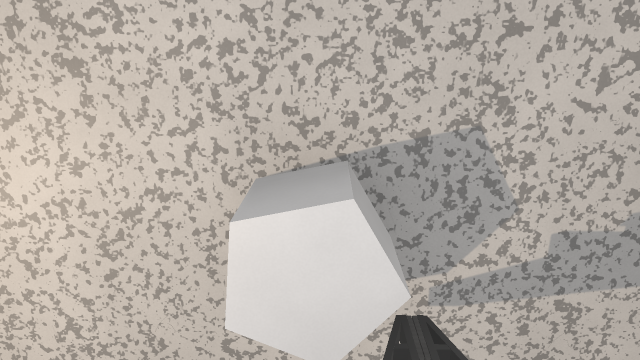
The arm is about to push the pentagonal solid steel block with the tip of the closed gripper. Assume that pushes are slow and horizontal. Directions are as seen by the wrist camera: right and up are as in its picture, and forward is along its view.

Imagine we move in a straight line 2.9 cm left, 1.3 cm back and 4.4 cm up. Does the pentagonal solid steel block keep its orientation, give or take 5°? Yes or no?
No

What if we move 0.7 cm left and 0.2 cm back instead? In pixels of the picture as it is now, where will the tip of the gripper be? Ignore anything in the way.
[394, 326]

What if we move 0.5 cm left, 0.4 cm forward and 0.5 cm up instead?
[396, 310]
